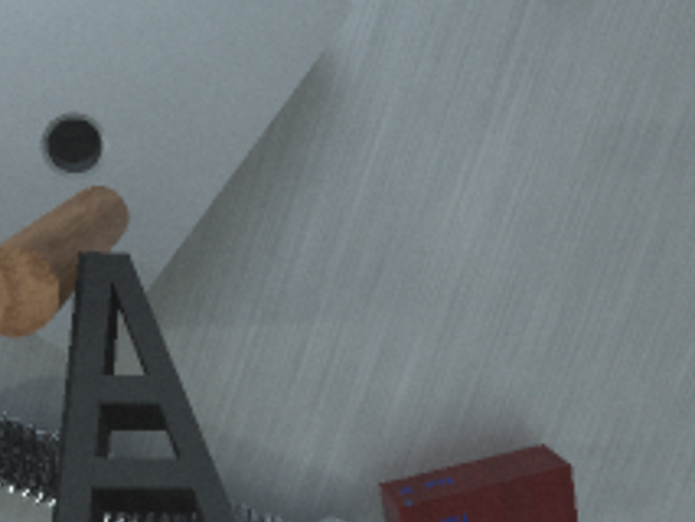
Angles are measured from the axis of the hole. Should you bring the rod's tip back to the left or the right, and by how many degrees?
The left, 10.5°
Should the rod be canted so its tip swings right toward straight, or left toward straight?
Left
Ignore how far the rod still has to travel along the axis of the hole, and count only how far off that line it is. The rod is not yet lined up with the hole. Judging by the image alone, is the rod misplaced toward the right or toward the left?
Toward the right
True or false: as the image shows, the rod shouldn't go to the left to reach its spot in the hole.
False
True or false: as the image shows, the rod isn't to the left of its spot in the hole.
True
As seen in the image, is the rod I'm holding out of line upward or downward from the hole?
downward
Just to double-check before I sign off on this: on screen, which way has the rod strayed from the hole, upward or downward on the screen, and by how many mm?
Downward, 10 mm
